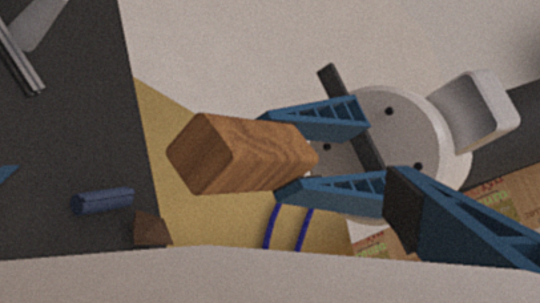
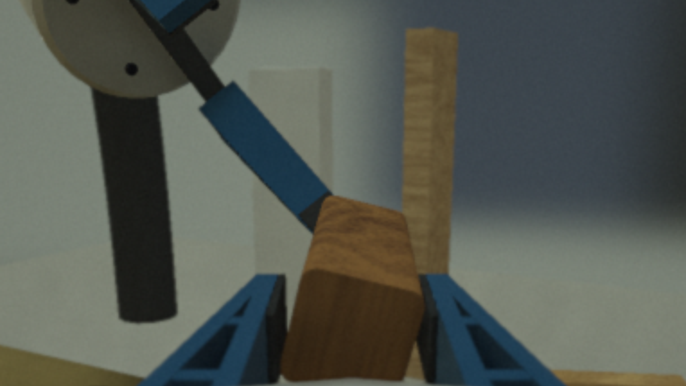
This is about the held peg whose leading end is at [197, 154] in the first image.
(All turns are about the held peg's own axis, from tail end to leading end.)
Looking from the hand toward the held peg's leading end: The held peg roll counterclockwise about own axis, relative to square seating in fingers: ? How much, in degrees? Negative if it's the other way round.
-13.7
